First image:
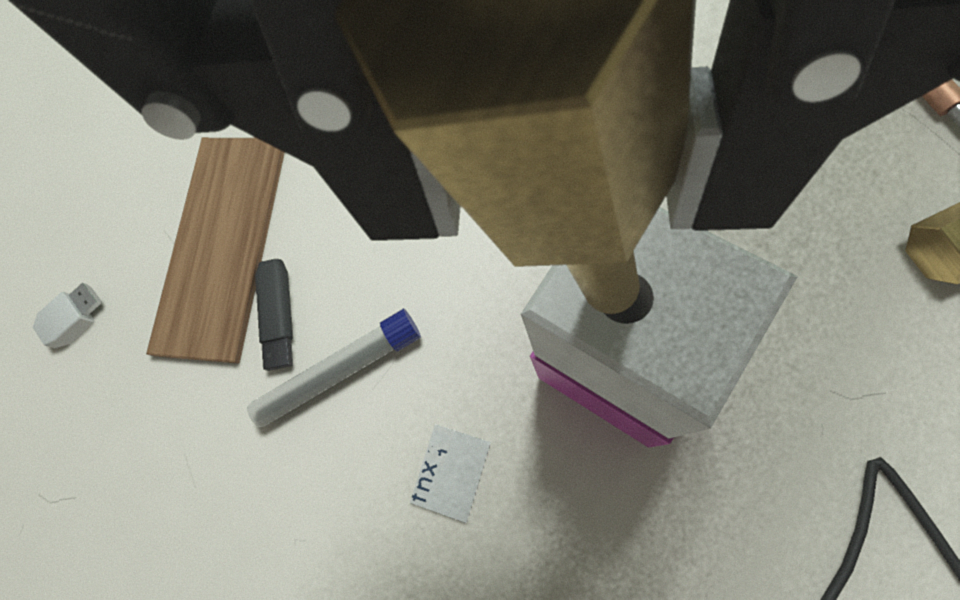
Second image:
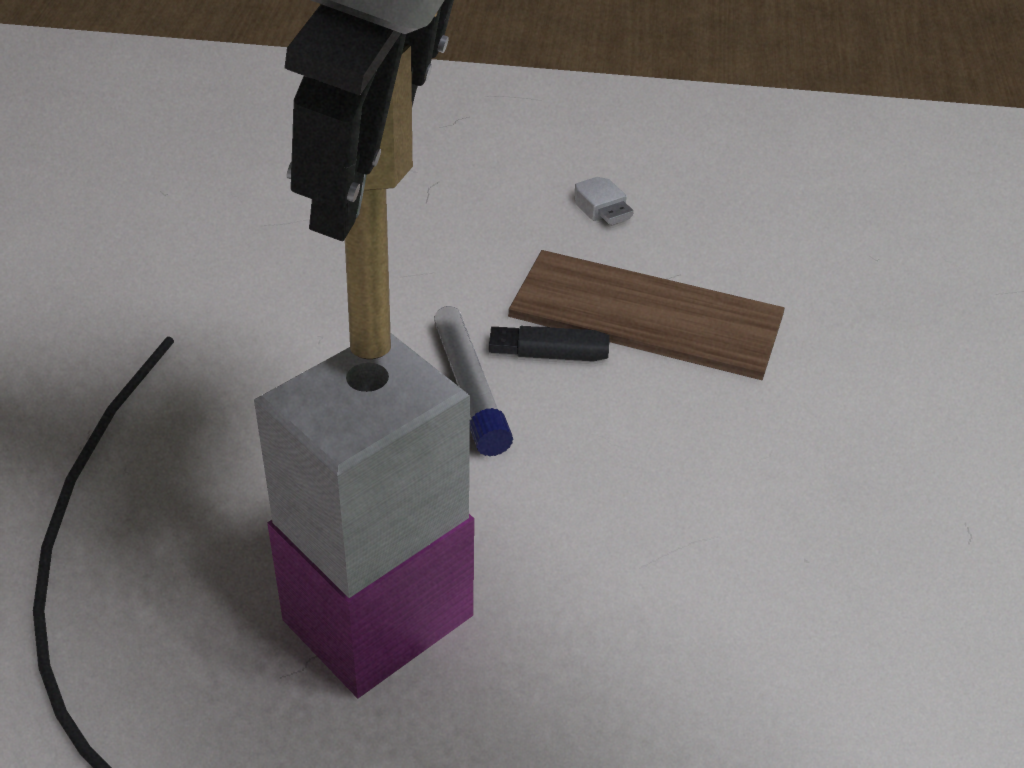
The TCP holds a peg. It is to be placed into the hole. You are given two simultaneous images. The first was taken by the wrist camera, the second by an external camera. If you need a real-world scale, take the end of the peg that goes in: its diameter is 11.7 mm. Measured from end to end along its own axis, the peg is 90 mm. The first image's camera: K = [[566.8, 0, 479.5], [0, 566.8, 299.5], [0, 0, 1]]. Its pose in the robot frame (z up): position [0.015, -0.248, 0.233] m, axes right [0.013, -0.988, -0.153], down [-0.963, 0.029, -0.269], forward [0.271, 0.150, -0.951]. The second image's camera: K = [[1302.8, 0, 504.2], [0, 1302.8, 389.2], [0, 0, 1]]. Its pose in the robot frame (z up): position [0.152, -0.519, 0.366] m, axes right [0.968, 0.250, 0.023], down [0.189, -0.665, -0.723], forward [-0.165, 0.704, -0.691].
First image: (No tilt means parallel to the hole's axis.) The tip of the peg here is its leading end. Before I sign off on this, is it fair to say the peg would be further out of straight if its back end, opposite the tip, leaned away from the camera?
No
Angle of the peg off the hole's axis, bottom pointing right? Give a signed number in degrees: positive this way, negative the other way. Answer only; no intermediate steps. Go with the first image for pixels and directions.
8
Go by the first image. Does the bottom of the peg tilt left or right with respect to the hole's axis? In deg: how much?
8 degrees right
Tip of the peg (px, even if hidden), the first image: [611, 287]
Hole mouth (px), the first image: [625, 297]
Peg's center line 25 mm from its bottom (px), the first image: [598, 252]
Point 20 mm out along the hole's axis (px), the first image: [635, 268]
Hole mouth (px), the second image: [367, 377]
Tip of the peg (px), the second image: [370, 350]
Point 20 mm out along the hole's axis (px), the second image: [363, 324]
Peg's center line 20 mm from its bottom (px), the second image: [368, 289]
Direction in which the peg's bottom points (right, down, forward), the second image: [-0.02, 0.82, 0.57]
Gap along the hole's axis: 7.4 mm
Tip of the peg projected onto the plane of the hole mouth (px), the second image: [371, 368]
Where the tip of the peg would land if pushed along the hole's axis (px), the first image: [609, 297]
